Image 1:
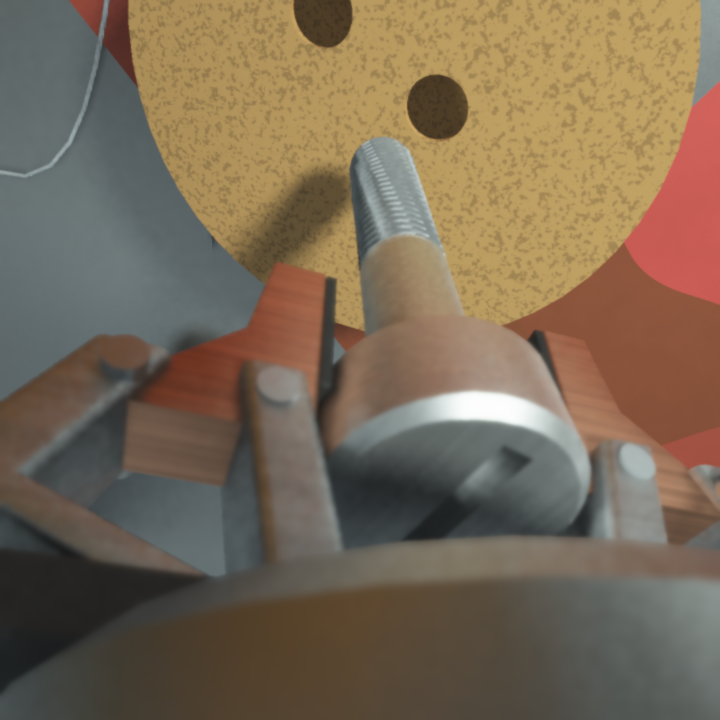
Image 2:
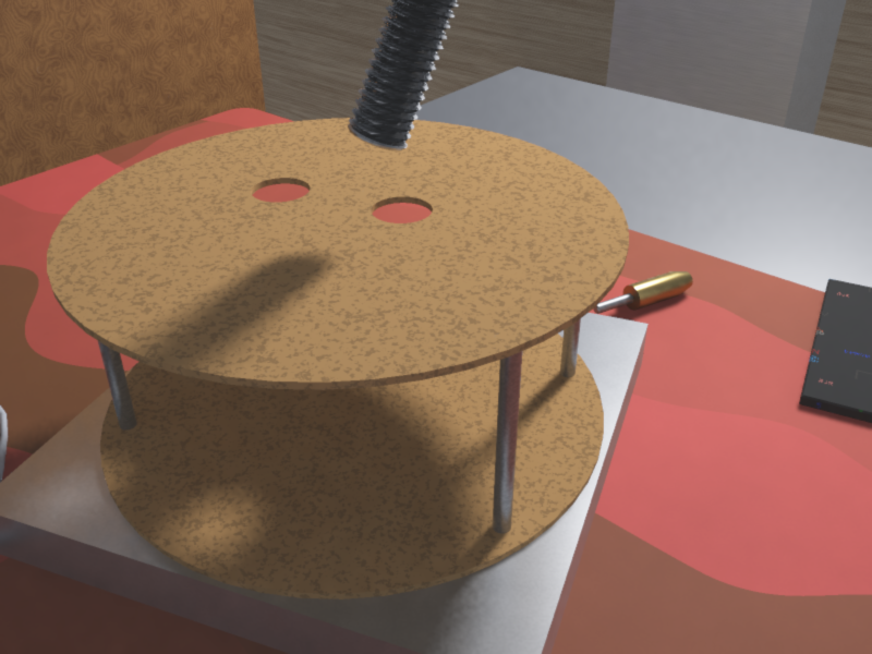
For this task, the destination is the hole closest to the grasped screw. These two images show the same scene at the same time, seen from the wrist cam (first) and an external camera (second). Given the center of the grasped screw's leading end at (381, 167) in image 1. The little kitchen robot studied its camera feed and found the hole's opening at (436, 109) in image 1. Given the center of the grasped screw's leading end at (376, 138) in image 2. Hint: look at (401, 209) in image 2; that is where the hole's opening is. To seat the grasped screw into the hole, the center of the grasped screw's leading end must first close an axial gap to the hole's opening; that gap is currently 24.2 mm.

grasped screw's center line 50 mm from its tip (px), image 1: (402, 265)
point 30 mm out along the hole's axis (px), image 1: (406, 145)
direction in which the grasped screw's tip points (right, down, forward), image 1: [-0.05, -0.60, 0.80]
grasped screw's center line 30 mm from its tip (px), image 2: (417, 20)
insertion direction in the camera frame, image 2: [0.00, 0.84, 0.55]
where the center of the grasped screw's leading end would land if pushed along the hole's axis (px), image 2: (379, 225)
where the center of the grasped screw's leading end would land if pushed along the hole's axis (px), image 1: (407, 137)

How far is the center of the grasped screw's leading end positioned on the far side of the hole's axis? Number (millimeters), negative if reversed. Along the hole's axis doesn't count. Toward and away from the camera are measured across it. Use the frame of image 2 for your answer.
-9.2

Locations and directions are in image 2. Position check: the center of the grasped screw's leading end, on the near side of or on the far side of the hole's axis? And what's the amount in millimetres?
near side, 9.2 mm

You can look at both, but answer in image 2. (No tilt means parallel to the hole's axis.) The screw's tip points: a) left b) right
a

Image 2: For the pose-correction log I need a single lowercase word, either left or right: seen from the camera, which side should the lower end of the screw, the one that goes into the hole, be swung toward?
right

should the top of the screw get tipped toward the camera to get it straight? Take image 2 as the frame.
yes

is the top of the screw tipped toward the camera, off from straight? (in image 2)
no

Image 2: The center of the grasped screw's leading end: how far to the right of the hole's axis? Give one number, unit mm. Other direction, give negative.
-6.0

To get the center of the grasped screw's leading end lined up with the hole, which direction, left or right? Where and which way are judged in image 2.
right
